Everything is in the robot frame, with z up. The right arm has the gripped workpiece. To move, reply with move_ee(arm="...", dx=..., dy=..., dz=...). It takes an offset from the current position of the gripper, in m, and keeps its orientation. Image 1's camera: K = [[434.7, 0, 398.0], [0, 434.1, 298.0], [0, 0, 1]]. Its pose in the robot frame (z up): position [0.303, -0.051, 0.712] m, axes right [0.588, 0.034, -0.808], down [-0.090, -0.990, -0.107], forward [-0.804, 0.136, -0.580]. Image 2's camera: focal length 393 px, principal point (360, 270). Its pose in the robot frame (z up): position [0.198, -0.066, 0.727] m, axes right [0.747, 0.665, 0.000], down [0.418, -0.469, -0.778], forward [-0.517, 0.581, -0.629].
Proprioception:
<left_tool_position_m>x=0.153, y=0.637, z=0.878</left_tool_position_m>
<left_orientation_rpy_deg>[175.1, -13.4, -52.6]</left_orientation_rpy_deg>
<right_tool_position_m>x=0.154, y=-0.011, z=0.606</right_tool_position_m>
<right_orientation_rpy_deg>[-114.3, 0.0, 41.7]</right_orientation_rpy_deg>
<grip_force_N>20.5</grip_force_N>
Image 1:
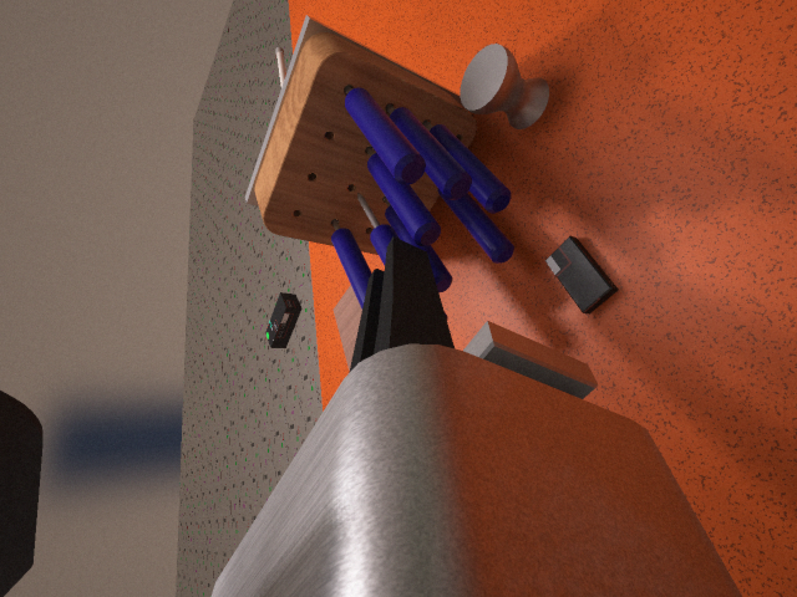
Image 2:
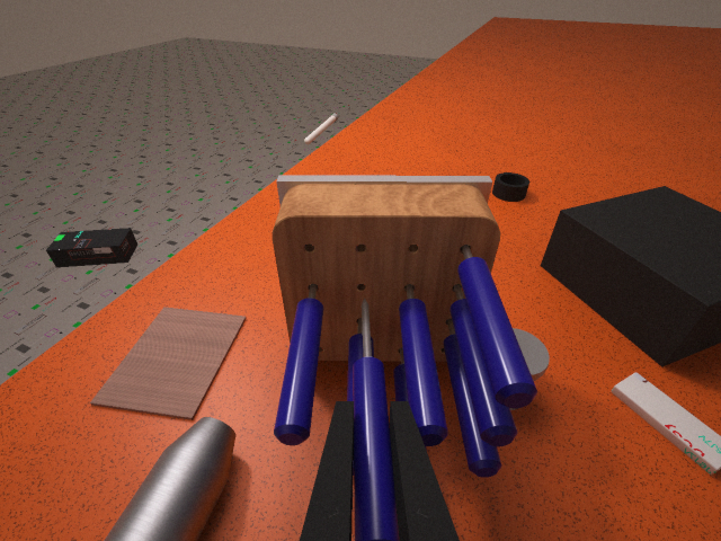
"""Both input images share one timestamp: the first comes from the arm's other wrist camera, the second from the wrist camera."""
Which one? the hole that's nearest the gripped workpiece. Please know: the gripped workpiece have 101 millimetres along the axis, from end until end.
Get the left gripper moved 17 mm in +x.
move_ee(arm="left", dx=0.017, dy=0.000, dz=0.000)
